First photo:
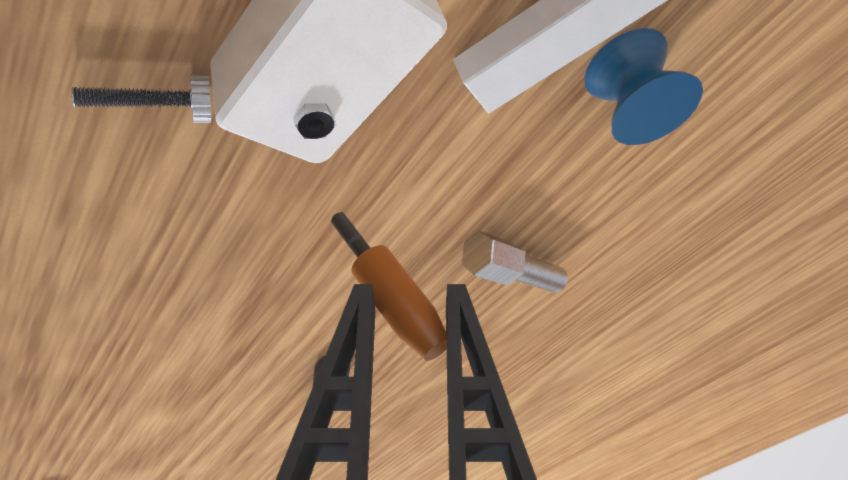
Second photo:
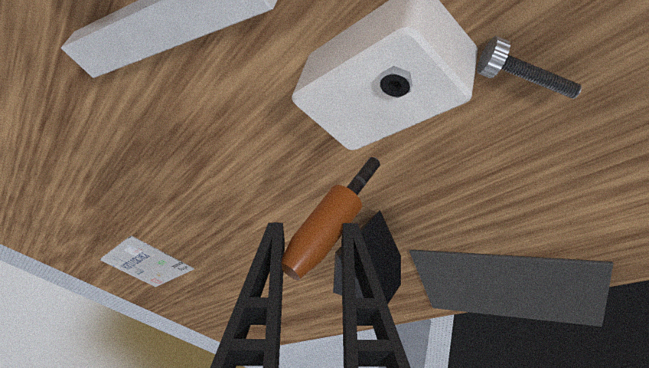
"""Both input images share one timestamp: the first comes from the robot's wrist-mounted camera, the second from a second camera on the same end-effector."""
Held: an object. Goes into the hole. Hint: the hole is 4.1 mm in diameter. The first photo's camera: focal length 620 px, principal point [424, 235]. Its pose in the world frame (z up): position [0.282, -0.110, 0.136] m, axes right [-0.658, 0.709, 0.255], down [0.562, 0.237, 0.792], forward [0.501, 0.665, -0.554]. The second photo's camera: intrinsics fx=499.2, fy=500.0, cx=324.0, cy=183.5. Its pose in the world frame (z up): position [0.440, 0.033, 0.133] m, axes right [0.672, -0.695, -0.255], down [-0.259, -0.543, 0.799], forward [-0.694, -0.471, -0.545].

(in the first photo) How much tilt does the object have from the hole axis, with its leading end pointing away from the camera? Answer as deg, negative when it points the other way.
0
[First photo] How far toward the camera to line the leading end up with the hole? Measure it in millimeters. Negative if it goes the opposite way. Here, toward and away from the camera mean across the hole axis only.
0.0
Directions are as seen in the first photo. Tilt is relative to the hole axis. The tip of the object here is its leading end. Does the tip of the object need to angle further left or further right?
Further right
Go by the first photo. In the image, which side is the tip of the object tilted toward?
Left
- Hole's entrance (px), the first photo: [316, 125]
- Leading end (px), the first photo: [336, 216]
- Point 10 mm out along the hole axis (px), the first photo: [322, 155]
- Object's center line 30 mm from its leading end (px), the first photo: [413, 318]
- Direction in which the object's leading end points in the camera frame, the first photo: [-0.56, -0.67, 0.48]
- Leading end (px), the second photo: [375, 160]
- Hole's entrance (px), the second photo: [394, 85]
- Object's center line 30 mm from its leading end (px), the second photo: [309, 245]
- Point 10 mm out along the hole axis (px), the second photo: [388, 110]
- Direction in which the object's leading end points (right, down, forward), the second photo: [0.56, -0.69, 0.46]
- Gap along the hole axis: 28.5 mm
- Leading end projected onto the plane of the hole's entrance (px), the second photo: [394, 85]
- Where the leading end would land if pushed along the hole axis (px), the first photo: [316, 125]
